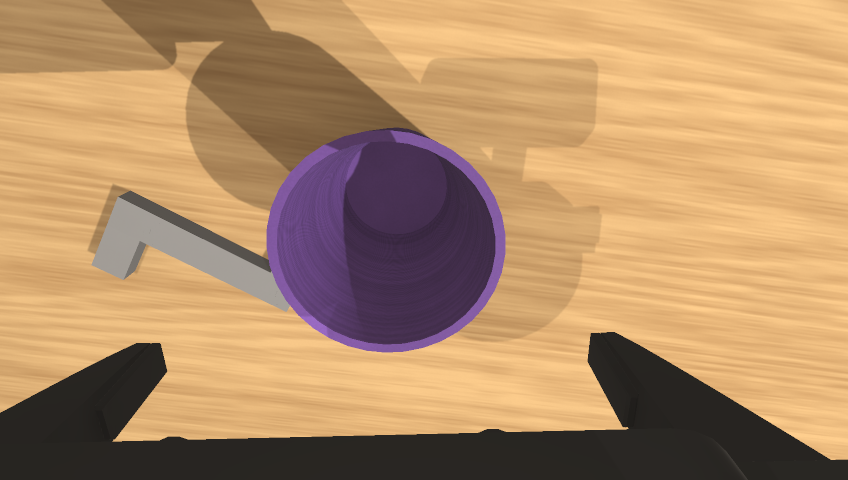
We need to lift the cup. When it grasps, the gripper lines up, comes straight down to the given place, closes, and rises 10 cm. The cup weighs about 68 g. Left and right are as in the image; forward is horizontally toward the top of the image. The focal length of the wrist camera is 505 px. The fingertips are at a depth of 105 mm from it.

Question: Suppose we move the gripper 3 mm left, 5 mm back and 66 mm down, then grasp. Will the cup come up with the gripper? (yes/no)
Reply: no

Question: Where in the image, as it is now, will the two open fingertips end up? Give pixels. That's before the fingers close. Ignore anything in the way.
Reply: (253, 255) and (516, 249)

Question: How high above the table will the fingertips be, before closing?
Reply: 93 mm

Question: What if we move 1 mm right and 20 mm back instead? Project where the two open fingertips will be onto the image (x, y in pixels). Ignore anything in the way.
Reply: (185, 434) and (580, 424)

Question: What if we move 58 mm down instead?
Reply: (251, 251) and (530, 244)

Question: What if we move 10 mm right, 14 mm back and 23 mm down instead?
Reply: (255, 352) and (593, 345)

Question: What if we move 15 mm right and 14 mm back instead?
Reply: (247, 411) and (650, 401)

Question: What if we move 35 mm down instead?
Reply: (224, 283) and (548, 276)

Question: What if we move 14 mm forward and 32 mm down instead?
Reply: (213, 238) and (555, 230)
